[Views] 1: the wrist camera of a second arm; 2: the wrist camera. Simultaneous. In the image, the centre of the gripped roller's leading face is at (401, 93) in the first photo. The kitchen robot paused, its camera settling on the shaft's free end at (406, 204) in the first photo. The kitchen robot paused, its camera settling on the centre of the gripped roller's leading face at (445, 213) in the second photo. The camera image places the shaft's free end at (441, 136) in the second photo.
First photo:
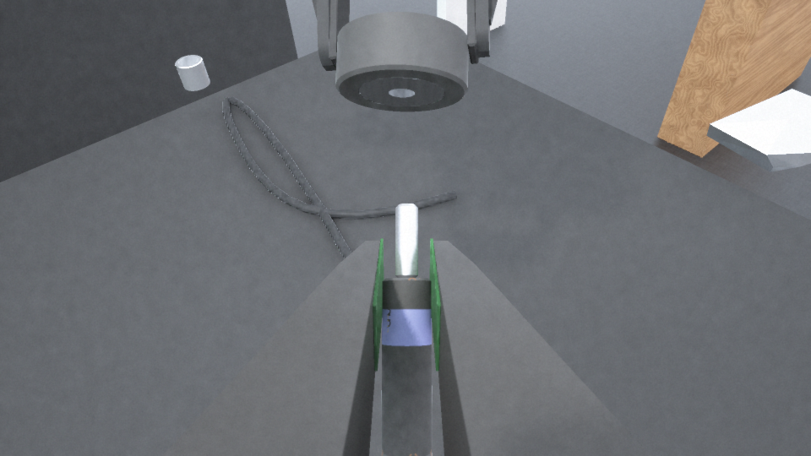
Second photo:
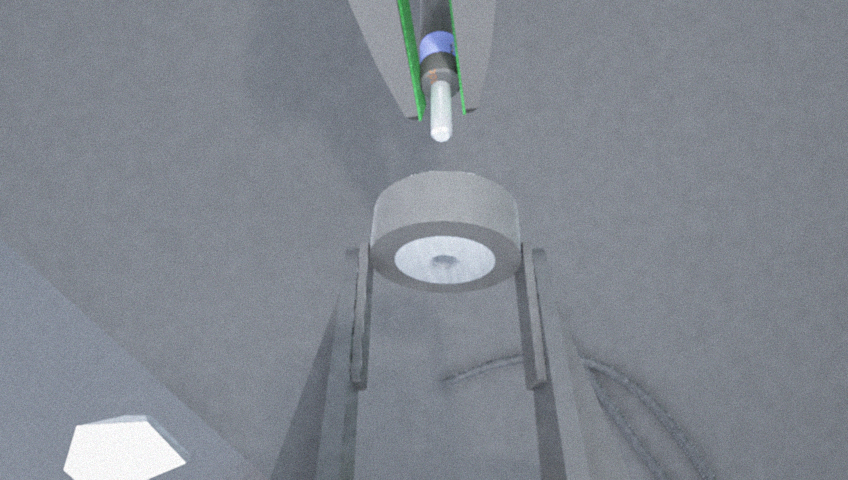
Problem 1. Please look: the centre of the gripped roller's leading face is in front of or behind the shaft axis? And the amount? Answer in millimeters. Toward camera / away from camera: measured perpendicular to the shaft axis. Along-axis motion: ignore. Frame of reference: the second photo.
5.2 mm in front

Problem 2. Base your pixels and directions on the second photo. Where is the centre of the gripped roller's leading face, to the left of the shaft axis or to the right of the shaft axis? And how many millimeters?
0.5 mm right

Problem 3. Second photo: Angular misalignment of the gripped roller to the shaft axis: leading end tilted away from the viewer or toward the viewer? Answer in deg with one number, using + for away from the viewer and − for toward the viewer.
+3.4

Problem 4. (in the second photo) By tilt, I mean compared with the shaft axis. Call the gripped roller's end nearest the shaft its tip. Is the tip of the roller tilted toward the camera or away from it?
away

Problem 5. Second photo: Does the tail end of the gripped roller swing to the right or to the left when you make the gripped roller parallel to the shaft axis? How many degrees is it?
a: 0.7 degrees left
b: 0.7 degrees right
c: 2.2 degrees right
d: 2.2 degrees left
c

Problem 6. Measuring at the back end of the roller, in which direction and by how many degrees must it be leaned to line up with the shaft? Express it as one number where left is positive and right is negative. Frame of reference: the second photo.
-2.2°

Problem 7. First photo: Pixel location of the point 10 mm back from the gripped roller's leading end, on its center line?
(402, 53)

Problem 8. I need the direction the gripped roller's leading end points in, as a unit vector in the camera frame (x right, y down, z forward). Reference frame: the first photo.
[-0.03, 1.00, -0.07]

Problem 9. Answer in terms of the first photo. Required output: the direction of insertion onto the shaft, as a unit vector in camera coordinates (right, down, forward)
[0.00, 0.99, -0.13]

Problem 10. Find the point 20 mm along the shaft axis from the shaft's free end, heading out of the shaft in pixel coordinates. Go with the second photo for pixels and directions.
(443, 200)

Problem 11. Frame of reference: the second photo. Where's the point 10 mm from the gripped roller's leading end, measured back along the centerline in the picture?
(444, 251)

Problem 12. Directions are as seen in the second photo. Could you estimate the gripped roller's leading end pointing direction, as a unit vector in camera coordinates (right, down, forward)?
[0.04, -0.86, 0.51]

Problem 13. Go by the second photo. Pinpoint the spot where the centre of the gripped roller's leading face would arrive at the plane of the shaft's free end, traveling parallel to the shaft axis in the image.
(443, 123)

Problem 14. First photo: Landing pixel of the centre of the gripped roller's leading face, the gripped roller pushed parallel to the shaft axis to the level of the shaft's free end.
(401, 201)
